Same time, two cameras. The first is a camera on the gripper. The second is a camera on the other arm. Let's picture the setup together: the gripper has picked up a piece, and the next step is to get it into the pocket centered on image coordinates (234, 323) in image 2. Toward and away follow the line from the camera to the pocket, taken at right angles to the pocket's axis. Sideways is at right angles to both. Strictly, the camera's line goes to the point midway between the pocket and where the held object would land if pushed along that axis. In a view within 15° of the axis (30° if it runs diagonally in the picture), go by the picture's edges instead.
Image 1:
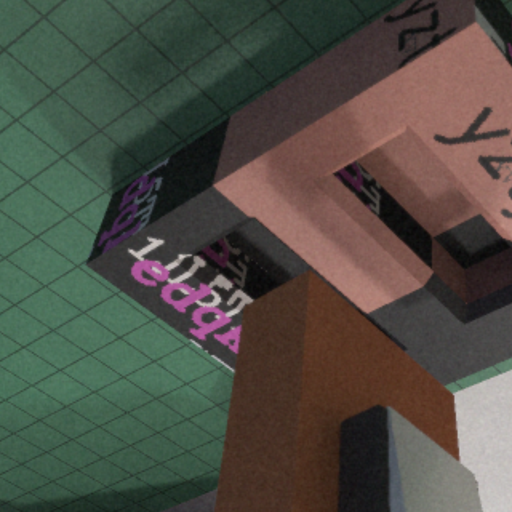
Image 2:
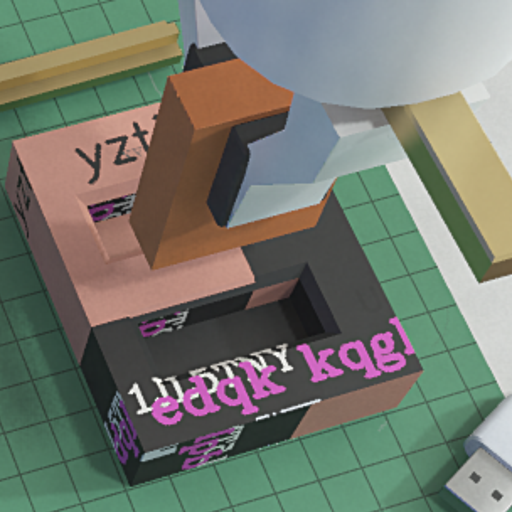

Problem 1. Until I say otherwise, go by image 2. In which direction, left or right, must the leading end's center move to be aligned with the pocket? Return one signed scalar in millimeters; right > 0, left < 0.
9.8
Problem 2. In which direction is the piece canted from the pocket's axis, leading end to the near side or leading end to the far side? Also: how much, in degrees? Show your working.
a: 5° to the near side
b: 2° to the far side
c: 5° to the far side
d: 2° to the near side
Leading end at (221, 224)
30 mm back along its center line: (257, 125)
If it were straight, that would be at (260, 131)
The difference has a component of 4.9 px to the far side
At about 4.78 px/mm, that's 4.9 / 4.78 = 1.0 mm
Its tail end leans asin(1.0 / 30) = 2° that way, so its leading end points to the near side
Answer: d
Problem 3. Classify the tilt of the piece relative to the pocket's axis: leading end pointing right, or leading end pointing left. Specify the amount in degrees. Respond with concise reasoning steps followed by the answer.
Leading end at (221, 224)
30 mm back along its center line: (257, 125)
If it were straight, that would be at (260, 131)
The difference has a component of 5.0 px left
At about 5.85 px/mm, that's 5.0 / 5.85 = 0.9 mm
Its tail end leans asin(0.9 / 30) = 2° that way, so its leading end points right
Answer: right, 2°
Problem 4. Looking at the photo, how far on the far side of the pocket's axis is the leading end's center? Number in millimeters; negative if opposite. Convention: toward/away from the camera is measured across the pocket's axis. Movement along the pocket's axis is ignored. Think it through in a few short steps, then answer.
Image 2: leading end at (221, 224), pocket at (234, 323)
Image 1: leading end at (354, 351), pocket at (296, 307)
Let g be the gap along the axis, d the offset away from image 2's camera, and s the offset to the right in image 2
s ≈ -9.8 mm
In image 2 it looks 15.9 mm out along the axis: 0.52 g + 0.85 d + 0.02 s = 15.9
In image 1 it looks 5.3 mm out along the axis: 0.76 g - 0.03 d + 0.65 s = 5.3
Solving: g = 15.7 mm, d = 9.3 mm
Answer: 9.3
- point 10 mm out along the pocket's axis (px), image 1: (290, 356)
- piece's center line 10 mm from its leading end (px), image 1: (353, 410)
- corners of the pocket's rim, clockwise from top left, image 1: (192, 262), (252, 228), (392, 347), (333, 374)
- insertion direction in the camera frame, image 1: [0.04, -0.66, 0.75]
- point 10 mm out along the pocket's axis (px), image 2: (246, 297)
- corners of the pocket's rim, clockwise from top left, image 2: (139, 318), (301, 272), (328, 327), (164, 375)
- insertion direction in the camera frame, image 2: [-0.04, 0.39, 0.92]
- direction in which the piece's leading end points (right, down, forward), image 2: [-0.03, 0.43, 0.90]
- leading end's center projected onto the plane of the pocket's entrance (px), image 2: (204, 266)
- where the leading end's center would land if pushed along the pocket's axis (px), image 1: (359, 271)
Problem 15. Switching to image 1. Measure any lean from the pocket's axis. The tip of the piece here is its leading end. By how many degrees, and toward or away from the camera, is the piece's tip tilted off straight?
2 degrees, away from the camera.
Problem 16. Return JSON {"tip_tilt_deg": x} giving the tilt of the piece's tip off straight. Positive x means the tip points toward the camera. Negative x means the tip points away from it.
{"tip_tilt_deg": -2}
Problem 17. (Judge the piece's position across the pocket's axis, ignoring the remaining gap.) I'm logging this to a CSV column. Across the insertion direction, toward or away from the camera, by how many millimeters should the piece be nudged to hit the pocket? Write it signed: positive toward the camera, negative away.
-9.8
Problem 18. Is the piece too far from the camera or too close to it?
Too close to the camera, by 9.8 mm.
